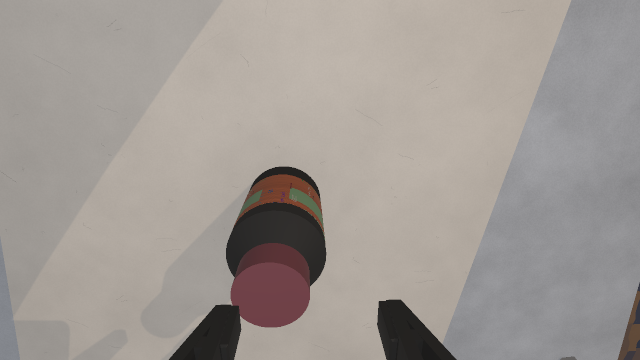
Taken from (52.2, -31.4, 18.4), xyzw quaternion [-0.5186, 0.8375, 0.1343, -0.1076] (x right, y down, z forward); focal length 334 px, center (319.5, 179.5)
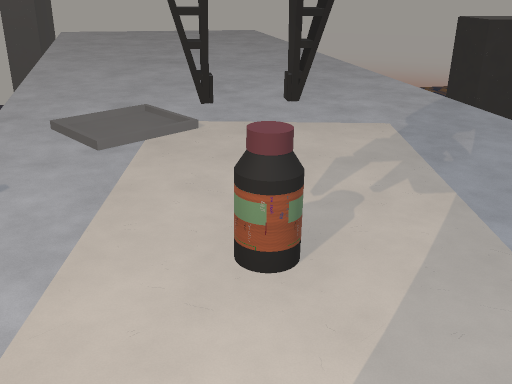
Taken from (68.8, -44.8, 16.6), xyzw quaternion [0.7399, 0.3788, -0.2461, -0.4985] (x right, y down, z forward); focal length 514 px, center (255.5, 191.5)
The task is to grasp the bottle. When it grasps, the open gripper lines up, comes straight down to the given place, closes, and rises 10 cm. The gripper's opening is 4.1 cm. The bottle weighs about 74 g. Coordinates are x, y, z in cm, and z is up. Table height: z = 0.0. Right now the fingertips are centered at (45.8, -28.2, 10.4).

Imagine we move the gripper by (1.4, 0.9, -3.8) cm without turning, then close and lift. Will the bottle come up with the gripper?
No
